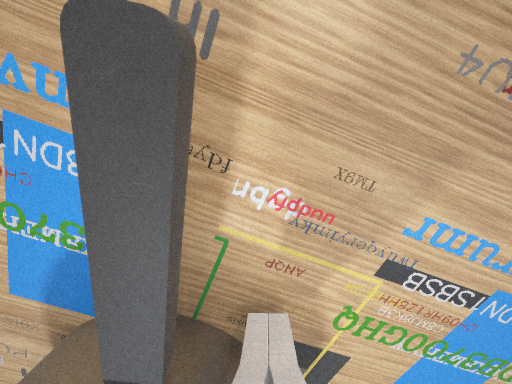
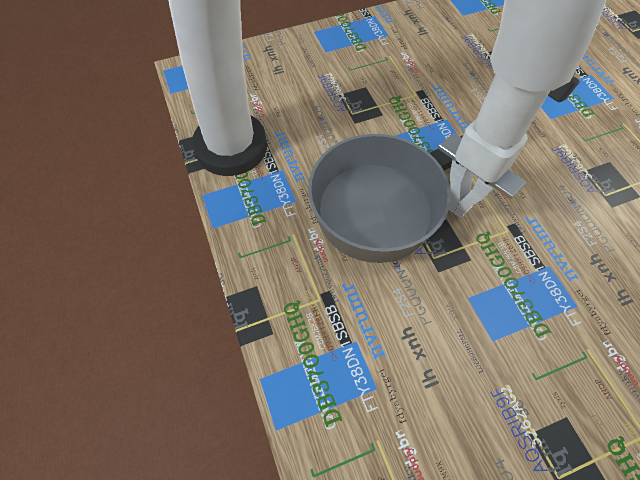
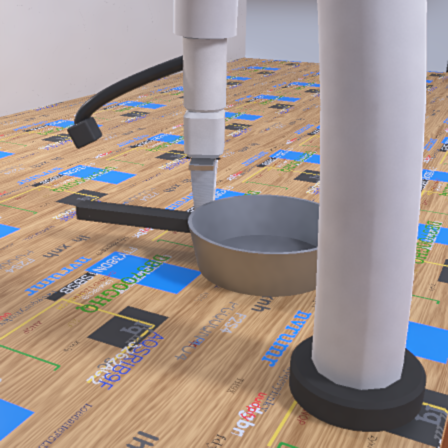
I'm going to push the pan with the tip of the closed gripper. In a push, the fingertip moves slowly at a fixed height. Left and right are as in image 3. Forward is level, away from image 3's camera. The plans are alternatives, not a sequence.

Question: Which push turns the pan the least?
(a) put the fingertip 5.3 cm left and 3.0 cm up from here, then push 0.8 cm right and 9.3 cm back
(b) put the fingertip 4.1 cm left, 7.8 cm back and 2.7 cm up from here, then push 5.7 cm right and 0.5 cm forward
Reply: (b)

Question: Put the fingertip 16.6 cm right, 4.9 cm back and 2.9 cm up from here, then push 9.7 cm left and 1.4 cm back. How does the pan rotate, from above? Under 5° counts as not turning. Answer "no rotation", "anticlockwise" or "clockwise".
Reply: no rotation

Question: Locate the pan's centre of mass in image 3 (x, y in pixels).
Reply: [257, 248]

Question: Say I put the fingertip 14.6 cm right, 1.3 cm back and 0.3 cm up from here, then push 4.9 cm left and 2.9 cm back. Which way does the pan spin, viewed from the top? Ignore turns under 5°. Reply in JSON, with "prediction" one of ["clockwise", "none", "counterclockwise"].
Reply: {"prediction": "none"}

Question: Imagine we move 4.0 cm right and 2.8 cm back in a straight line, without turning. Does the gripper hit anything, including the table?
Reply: Yes

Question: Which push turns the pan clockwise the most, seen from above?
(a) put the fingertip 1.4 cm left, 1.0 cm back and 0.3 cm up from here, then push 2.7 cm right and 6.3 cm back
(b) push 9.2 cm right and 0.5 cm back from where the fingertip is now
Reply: (b)

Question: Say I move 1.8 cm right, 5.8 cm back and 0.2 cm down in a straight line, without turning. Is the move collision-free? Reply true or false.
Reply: false

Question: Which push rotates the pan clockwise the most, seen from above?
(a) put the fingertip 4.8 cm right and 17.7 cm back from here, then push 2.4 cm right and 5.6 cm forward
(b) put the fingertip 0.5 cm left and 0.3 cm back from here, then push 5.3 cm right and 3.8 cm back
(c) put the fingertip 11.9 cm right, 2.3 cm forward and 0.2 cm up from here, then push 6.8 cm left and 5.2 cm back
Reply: (b)
